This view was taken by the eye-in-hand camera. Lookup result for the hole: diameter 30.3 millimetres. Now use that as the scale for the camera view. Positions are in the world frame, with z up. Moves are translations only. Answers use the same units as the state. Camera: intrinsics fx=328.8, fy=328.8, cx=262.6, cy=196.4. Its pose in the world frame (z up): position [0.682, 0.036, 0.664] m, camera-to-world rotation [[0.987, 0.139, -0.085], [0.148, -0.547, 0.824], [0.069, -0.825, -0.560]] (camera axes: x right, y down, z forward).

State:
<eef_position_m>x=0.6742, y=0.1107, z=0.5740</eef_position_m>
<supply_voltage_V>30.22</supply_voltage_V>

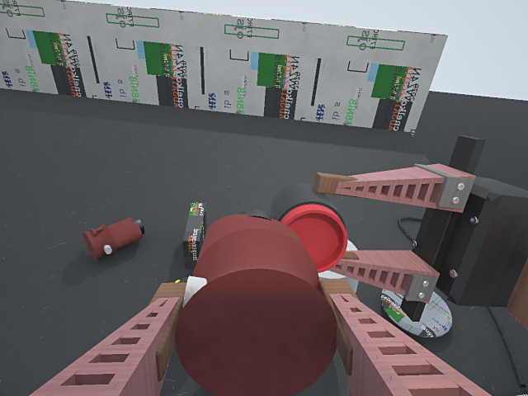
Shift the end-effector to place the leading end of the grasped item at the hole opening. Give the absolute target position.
x=0.7024, y=0.1149, z=0.5706
